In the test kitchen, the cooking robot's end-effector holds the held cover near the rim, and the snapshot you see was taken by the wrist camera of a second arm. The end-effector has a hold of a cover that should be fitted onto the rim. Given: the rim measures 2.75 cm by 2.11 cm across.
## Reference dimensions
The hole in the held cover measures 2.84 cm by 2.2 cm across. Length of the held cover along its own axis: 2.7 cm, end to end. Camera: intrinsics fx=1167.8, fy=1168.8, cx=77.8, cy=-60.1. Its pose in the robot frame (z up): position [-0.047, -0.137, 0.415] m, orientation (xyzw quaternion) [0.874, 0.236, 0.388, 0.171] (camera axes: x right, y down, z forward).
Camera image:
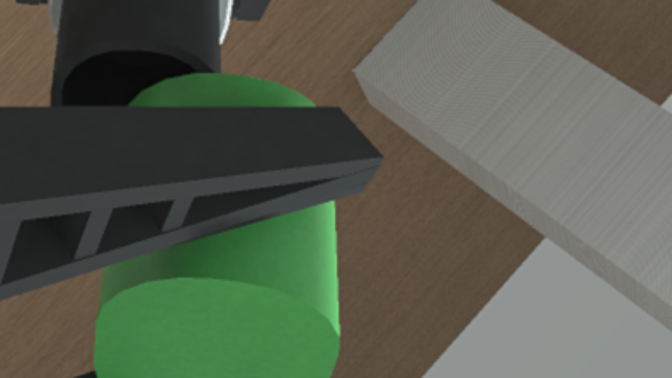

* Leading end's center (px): (221, 155)
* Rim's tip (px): (134, 121)
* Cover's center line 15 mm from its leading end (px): (216, 262)
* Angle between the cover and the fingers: 57°
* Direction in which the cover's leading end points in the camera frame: [0.13, -0.68, 0.72]
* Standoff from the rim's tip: 2 mm
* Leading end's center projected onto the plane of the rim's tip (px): (221, 141)
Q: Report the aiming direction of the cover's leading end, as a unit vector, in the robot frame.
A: [0.43, 0.55, -0.71]
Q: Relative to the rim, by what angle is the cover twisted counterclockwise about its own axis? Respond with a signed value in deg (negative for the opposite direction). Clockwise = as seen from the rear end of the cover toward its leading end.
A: 0
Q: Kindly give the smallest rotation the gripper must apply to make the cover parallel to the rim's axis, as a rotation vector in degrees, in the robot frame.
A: [-5, -1, -4]
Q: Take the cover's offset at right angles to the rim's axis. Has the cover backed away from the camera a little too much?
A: Yes
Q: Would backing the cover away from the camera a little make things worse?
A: Yes
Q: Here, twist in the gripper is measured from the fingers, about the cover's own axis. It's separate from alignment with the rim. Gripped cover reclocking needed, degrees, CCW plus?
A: -12°
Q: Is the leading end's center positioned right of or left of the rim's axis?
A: Right
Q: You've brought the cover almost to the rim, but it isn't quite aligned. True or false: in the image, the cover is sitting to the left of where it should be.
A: False
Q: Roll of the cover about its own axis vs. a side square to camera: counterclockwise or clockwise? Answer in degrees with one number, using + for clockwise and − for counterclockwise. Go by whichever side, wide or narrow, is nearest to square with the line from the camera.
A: 5
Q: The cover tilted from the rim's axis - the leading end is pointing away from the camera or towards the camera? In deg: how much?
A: 6° towards
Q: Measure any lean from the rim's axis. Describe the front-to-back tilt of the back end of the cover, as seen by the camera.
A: Leaning away from the camera
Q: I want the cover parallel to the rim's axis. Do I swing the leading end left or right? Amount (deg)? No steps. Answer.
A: 3° left
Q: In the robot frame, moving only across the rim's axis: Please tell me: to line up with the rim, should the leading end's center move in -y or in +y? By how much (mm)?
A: 4 mm -y
